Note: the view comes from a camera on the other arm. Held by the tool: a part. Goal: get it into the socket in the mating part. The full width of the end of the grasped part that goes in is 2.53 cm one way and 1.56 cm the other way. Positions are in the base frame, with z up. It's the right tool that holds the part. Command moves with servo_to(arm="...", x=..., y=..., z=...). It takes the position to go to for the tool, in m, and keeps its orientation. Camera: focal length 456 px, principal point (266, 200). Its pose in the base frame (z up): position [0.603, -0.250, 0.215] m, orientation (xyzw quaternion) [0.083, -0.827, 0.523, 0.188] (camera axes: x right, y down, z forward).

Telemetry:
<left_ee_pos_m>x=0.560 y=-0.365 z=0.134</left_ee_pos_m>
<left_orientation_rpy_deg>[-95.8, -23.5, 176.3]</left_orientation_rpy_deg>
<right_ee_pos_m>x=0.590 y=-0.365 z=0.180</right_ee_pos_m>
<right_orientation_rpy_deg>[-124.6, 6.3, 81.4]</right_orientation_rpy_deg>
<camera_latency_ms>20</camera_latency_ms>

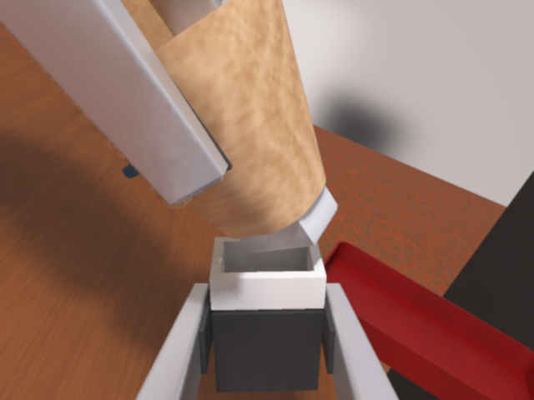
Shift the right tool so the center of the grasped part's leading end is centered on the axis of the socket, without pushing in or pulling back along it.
servo_to(arm="right", x=0.597, y=-0.365, z=0.177)
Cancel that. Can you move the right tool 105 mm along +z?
servo_to(arm="right", x=0.590, y=-0.365, z=0.285)
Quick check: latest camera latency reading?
20 ms
